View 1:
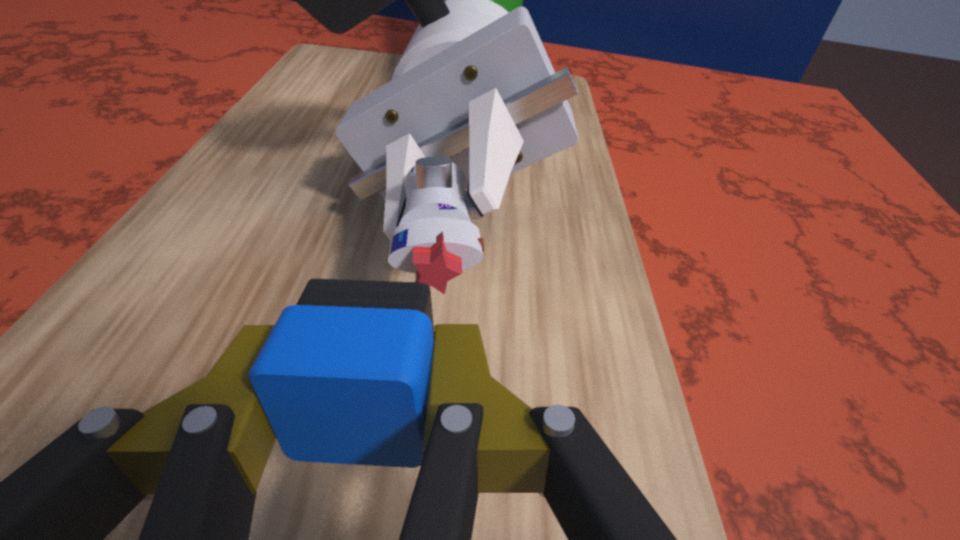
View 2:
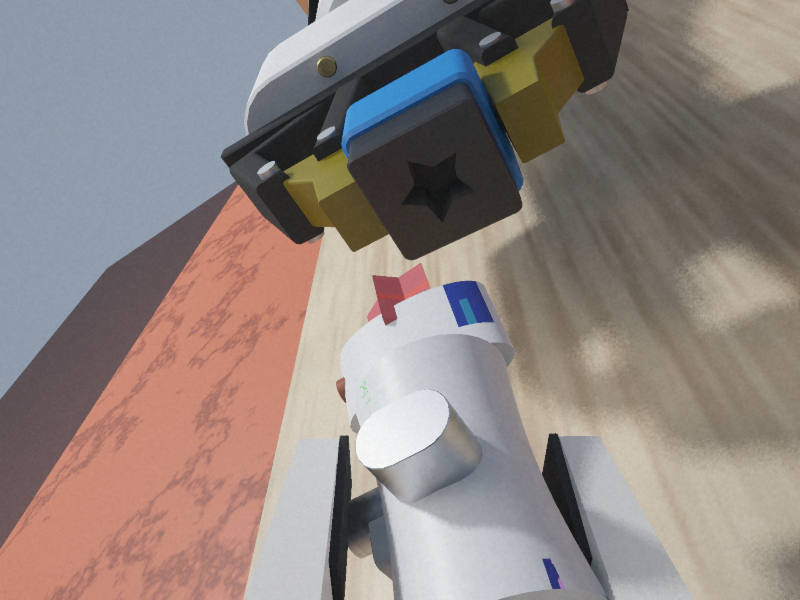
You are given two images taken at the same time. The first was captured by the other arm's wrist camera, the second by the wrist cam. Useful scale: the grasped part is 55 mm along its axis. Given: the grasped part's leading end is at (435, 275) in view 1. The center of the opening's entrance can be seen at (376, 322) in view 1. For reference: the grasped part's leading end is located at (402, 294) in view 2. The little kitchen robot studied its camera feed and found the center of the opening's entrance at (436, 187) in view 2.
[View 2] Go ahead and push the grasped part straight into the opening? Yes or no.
No. Swing the grasped part's rear end 9° left, pivoting on its tip. Move the grasped part 6.6 mm right and 7.5 mm to the near side. Then slide it straight in.
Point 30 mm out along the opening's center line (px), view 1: (403, 238)
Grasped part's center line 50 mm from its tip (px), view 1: (436, 190)
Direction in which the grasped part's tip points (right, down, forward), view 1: [0.07, 0.54, -0.84]
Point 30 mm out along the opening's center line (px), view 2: (447, 285)
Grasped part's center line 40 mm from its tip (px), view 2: (466, 512)
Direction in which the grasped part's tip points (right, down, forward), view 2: [-0.17, -0.61, 0.78]
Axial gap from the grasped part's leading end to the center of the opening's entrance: 20.8 mm
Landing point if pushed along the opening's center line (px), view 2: (401, 227)
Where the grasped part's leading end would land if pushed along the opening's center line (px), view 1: (422, 338)
